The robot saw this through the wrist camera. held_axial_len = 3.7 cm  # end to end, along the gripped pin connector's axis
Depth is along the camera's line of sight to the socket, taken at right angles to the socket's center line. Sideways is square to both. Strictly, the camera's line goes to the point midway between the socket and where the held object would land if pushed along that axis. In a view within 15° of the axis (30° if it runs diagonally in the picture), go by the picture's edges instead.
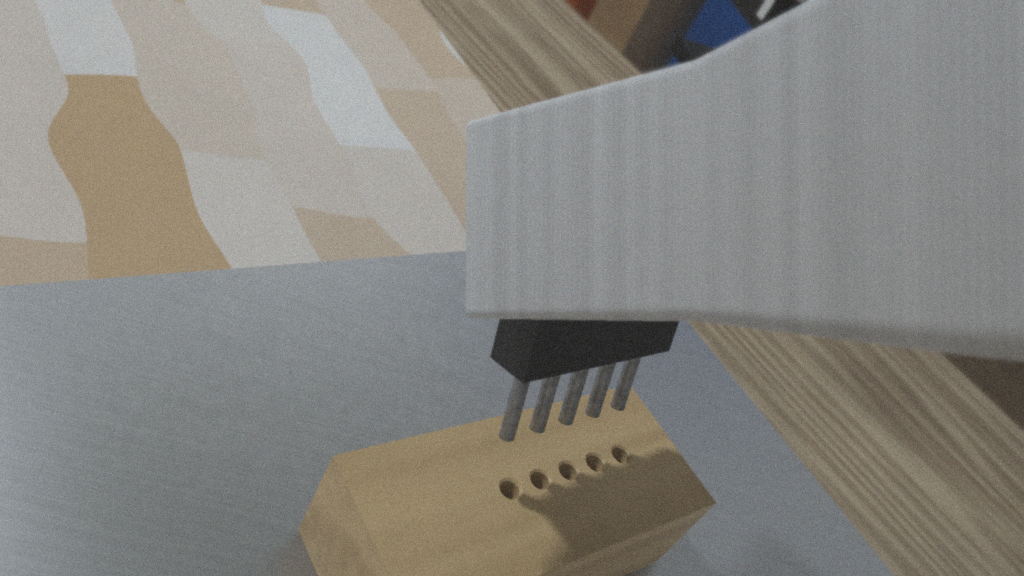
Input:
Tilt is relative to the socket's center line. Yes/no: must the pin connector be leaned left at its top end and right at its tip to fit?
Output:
no
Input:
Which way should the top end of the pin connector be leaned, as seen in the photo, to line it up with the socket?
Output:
Right
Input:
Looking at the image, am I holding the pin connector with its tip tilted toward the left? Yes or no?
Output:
No
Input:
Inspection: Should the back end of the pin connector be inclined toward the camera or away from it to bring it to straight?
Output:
The back end should be inclined 10° toward the camera.
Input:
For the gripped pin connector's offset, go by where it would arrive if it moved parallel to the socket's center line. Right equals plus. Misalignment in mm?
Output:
-4.3 mm
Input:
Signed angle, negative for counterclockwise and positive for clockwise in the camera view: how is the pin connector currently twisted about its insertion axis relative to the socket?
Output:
-2°
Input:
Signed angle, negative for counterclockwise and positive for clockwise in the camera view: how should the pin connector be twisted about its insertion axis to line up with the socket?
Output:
2°
